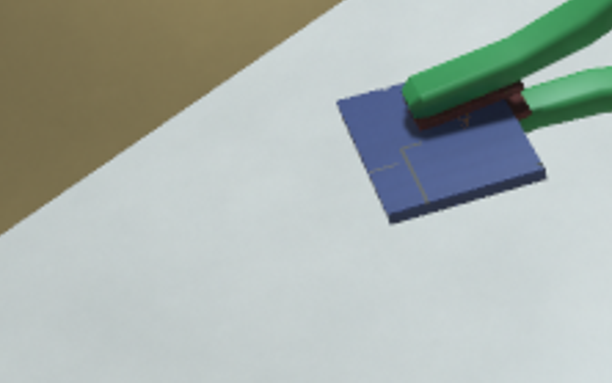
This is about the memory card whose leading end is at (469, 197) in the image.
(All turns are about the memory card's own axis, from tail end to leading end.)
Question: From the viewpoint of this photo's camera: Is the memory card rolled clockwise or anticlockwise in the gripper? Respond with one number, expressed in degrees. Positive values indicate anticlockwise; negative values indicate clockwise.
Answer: -6
